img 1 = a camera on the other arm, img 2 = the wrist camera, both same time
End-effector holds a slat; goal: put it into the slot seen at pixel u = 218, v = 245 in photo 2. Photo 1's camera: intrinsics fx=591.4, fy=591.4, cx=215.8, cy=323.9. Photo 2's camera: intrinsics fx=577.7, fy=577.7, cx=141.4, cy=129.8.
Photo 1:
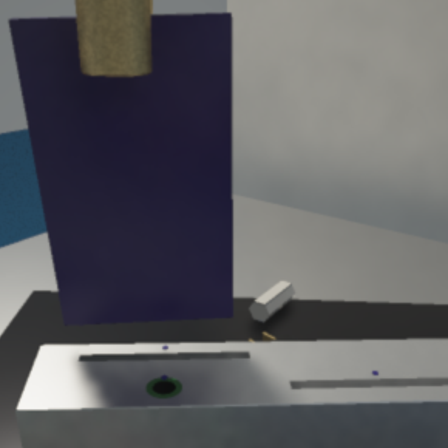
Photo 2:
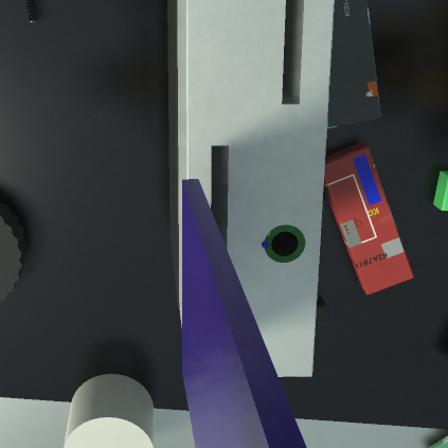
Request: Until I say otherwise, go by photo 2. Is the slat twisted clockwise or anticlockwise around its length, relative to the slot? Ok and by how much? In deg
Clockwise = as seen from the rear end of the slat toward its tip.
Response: 0°

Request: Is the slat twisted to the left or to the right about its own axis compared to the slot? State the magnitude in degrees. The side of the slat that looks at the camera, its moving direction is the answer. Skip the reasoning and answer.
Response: 0°

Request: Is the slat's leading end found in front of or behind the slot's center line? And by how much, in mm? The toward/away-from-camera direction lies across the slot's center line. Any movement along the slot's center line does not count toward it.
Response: 3.0 mm behind

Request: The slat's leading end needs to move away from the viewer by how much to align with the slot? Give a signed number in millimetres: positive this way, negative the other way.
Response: -3.0

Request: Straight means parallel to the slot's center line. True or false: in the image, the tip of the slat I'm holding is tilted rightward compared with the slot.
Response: False

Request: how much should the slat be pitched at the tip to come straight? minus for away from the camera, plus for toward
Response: -3°

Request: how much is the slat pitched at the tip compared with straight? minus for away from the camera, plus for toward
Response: +3°
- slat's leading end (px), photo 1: (149, 318)
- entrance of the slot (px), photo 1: (165, 356)
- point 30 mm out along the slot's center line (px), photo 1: (162, 267)
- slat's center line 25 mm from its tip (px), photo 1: (142, 246)
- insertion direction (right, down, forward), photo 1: [-0.02, 0.88, 0.48]
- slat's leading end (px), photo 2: (189, 280)
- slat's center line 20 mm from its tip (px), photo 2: (202, 330)
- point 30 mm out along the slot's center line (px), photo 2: (237, 309)
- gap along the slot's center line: 9.0 mm
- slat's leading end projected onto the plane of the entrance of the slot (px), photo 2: (187, 262)
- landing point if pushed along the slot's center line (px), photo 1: (150, 343)

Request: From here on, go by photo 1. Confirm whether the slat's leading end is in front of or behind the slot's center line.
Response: behind

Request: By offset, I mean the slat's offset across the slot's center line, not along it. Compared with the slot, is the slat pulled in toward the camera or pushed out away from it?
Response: Pushed out
